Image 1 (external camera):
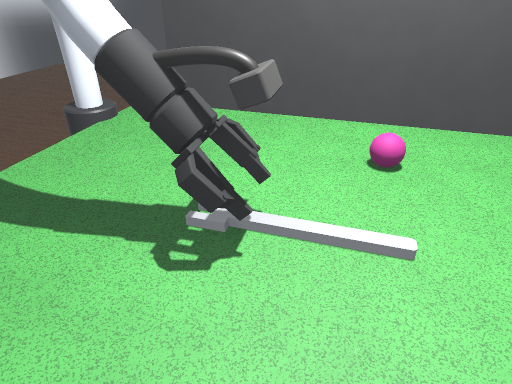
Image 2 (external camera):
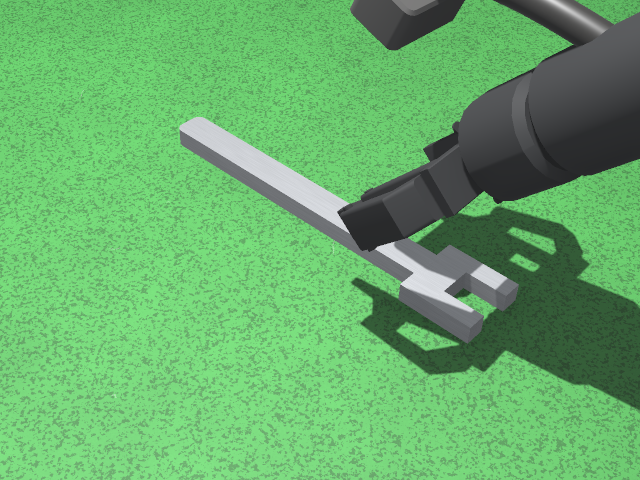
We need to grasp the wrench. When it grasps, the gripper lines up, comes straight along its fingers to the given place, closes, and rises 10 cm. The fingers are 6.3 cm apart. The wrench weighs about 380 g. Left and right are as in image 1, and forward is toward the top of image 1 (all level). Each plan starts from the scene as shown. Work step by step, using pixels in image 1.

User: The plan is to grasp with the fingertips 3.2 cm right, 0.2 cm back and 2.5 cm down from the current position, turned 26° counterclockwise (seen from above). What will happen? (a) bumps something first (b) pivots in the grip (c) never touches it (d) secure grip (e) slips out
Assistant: Open fingertips: [281, 202] and [298, 239]
Their height above the table: 1.3 cm
Way in: clear.
The fingers overlap it by 0.4 cm from their tips.
They meet a corner or a slope.
That's too steep for friction to hold.
Answer: e

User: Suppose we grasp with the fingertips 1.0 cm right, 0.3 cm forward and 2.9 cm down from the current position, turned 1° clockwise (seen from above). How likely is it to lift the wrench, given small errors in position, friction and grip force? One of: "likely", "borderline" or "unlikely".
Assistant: Open fingertips: [258, 237] and [274, 202]
Their height above the table: 1.0 cm
Way in: clear.
The fingers overlap it by 0.9 cm from their tips.
Width at the pads: 1.8 cm
Once gripped, the pads press on it head-on.
Weight: about 380 g
Center of mass: [286, 226]
The pads can hold that.
Answer: likely
